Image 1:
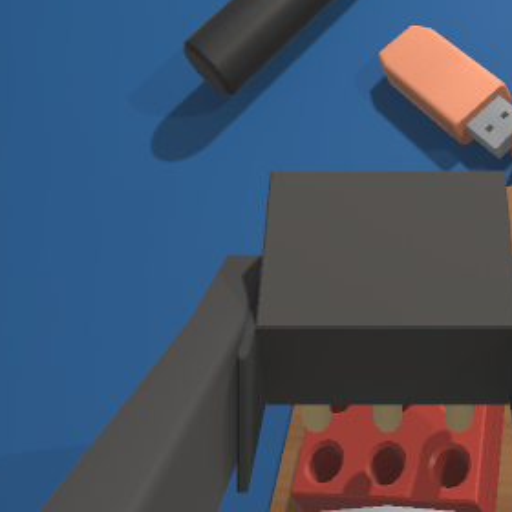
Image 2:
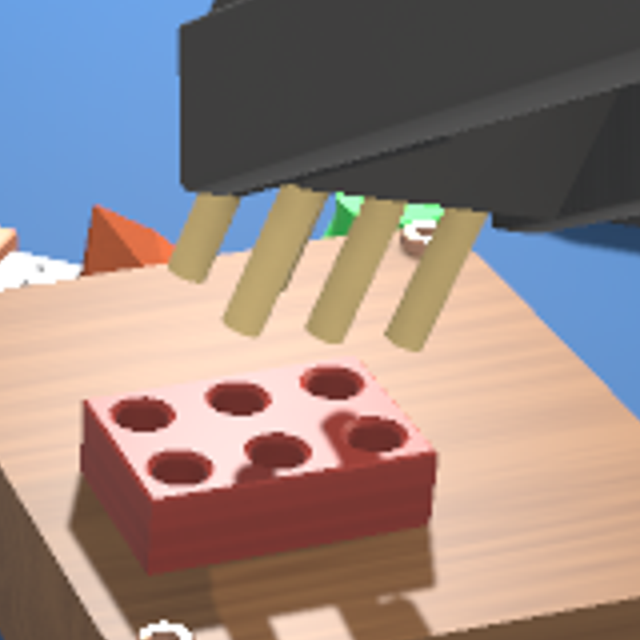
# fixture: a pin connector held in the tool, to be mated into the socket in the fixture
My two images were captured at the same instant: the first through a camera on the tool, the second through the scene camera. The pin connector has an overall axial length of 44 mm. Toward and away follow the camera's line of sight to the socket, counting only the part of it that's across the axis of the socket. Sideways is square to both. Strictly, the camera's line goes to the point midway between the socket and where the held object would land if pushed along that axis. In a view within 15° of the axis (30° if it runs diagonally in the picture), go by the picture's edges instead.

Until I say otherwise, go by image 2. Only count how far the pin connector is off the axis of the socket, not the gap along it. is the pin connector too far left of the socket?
no

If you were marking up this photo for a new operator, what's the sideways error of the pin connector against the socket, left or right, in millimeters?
Right, 3.2 mm

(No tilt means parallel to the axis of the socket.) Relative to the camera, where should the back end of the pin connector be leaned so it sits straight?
Toward the camera

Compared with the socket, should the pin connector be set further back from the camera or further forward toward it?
Further forward

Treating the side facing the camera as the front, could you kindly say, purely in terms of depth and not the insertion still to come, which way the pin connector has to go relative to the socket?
Toward the front

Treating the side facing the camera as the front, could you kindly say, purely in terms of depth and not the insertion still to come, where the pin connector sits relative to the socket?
Behind it

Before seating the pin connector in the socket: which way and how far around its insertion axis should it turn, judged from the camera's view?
clockwise 9.9°

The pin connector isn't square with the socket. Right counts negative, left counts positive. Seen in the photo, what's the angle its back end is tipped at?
-18.5°

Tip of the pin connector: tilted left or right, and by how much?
Left by 18.5°

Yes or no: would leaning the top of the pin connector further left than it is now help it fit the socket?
yes
